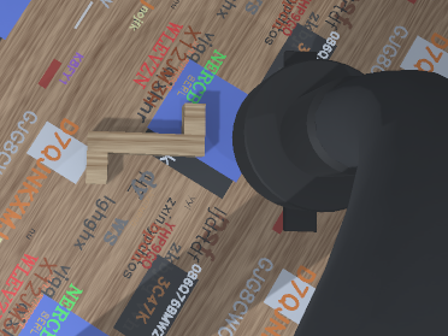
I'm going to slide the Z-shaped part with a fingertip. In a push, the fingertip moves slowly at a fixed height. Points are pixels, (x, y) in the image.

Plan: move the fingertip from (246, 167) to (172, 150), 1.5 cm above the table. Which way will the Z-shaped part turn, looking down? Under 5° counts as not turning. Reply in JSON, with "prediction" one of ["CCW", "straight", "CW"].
{"prediction": "straight"}
